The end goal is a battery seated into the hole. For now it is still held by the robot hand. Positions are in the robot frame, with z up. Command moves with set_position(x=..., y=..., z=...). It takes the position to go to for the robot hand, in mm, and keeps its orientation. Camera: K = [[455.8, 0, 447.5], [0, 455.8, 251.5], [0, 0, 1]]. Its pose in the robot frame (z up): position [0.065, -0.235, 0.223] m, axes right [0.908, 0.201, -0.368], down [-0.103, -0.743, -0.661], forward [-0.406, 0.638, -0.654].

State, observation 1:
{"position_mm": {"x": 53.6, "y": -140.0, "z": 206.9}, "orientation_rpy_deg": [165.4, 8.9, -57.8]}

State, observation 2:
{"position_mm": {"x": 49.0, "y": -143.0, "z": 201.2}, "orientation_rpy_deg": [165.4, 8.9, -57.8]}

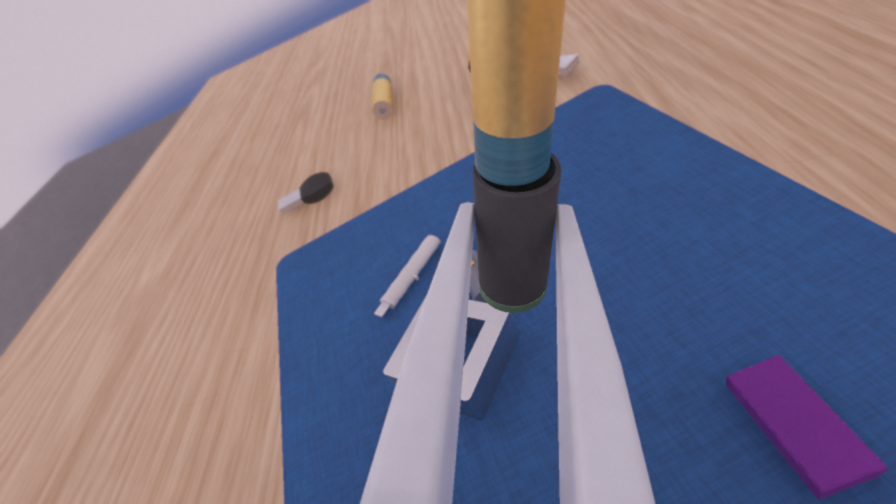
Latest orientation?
[165.4, 8.9, -57.8]

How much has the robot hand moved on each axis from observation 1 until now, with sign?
{"x": -4.6, "y": -3.0, "z": -5.7}

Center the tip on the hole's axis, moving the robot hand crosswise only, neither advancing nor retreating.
set_position(x=50.2, y=-144.0, z=200.9)

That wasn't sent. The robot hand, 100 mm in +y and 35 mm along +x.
set_position(x=84.0, y=-43.0, z=201.2)
